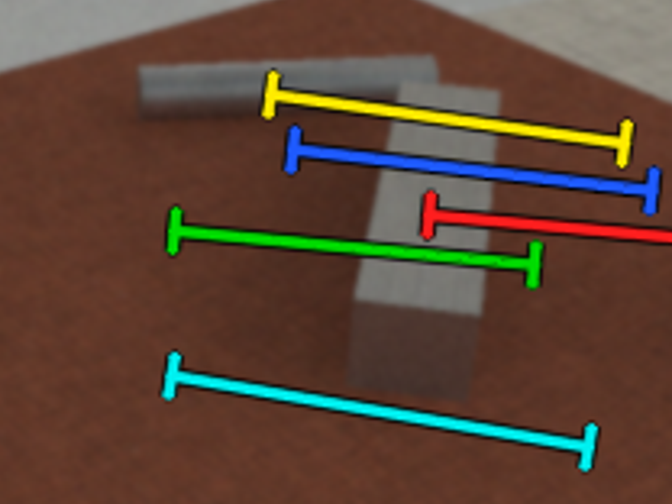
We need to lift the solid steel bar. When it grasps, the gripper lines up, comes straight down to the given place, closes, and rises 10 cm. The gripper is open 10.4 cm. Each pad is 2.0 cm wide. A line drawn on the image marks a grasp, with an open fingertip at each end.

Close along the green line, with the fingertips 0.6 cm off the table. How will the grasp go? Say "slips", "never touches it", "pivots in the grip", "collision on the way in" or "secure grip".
secure grip
